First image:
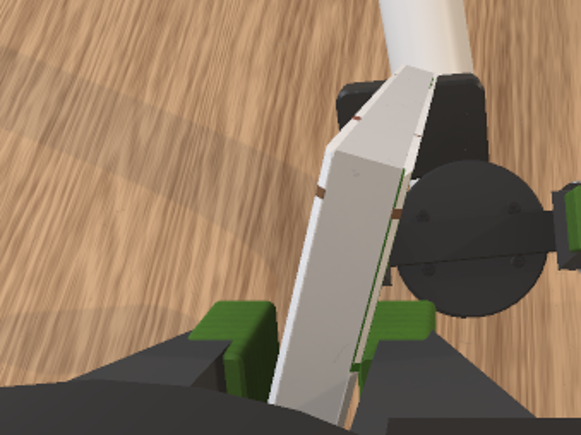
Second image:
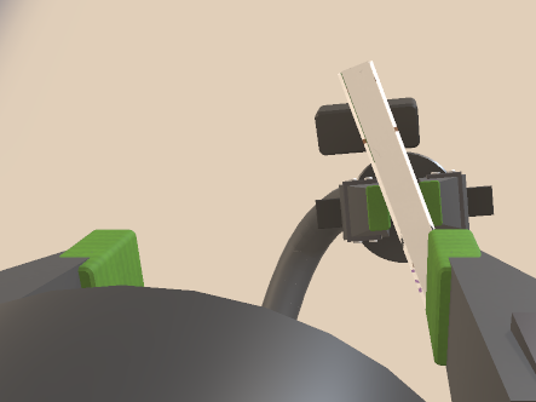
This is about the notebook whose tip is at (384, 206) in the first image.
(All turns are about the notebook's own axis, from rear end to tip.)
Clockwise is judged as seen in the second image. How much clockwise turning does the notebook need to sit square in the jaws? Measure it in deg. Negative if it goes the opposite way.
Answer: +16.1
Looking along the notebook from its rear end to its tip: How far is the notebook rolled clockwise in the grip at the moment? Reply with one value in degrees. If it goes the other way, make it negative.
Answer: +16.1
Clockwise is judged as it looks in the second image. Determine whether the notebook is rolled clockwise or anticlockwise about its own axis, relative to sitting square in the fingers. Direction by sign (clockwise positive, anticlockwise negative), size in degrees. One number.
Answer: -16.1
